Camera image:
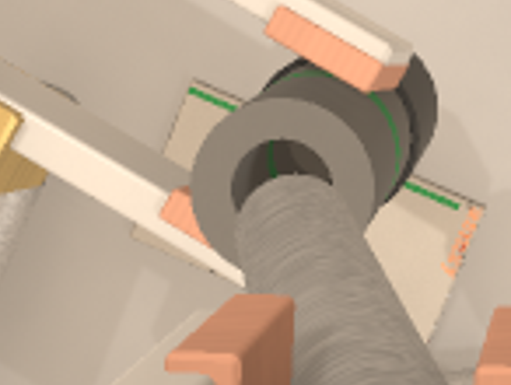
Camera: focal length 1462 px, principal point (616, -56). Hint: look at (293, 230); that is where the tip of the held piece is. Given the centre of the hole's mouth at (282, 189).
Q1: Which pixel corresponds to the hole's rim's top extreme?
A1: (281, 139)
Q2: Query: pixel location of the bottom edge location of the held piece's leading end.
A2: (294, 286)
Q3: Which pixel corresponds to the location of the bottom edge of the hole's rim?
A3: (282, 239)
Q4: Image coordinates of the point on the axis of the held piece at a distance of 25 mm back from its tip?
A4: (312, 278)
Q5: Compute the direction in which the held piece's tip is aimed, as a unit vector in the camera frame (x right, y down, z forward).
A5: [-0.30, -0.06, 0.95]
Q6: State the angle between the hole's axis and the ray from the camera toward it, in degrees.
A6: 17.7
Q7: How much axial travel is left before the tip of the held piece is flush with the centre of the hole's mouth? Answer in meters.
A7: 0.0276 m
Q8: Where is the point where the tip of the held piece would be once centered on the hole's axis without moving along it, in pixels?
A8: (239, 233)
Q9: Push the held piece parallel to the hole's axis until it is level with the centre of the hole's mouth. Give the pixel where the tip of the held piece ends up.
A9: (330, 186)
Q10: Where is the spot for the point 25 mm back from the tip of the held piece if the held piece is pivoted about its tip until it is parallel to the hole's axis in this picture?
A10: (251, 281)
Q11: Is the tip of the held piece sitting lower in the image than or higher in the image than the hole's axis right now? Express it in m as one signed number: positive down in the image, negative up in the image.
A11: -0.0005
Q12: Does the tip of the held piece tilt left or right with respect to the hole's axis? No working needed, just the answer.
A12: left
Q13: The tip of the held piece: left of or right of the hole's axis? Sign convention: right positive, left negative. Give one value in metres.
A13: 0.0077
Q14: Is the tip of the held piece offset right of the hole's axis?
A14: yes
